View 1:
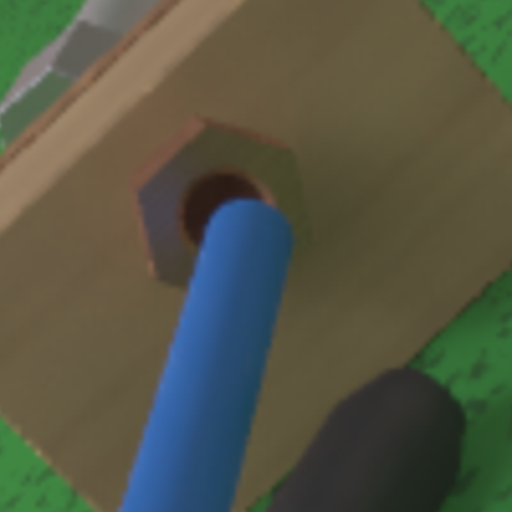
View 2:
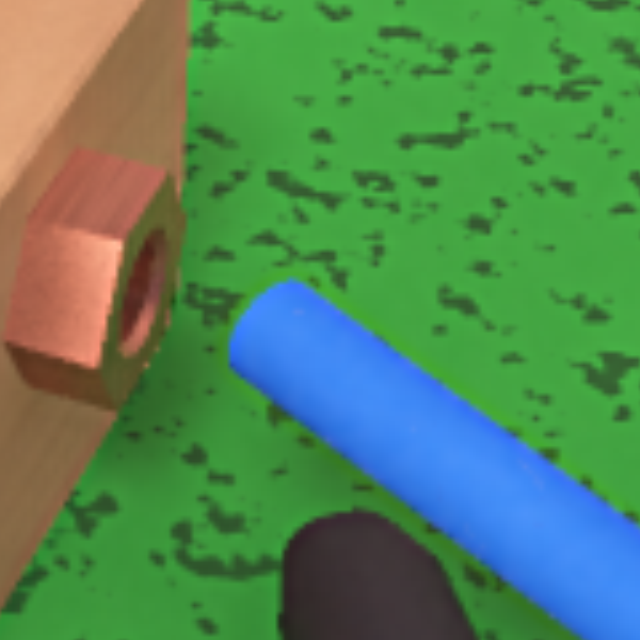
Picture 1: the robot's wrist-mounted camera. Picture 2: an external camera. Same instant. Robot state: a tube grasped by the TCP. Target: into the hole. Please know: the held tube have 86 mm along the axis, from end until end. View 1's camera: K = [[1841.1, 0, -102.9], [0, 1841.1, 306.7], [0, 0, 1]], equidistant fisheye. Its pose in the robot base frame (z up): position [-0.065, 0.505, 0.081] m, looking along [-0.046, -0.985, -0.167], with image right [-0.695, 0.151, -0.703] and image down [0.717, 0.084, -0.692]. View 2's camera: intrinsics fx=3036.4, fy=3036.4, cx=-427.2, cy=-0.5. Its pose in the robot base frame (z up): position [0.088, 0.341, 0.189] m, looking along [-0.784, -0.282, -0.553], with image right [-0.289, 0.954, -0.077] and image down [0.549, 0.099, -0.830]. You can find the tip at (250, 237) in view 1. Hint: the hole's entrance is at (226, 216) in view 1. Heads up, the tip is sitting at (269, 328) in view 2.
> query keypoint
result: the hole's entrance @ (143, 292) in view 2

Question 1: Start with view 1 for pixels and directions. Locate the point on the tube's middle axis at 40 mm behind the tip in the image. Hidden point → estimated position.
(183, 484)

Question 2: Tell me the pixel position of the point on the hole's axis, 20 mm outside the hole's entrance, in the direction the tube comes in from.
(260, 256)

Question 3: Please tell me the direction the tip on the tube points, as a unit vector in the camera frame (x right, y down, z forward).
[0.29, -0.55, 0.78]

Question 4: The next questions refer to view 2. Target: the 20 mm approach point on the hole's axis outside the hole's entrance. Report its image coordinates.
(388, 359)

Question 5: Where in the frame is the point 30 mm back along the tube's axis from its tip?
(566, 550)

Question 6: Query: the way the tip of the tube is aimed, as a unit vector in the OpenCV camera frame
[-0.56, -0.46, 0.69]

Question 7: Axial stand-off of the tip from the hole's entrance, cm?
1.04 cm

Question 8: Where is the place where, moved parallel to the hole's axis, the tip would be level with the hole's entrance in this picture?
(145, 294)

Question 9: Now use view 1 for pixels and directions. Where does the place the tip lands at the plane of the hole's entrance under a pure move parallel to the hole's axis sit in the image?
(232, 217)

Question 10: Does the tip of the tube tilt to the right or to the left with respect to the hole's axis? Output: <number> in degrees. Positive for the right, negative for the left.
+17

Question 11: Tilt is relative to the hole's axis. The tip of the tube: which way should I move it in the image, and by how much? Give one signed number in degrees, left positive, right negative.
17°

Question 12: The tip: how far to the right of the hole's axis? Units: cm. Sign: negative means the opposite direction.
+0.07

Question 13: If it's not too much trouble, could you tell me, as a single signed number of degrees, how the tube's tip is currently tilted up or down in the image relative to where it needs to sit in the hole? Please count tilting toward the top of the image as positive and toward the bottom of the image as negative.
+20°

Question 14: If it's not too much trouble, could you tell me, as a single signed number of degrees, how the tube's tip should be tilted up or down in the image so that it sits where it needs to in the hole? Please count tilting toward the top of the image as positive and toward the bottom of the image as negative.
-20°
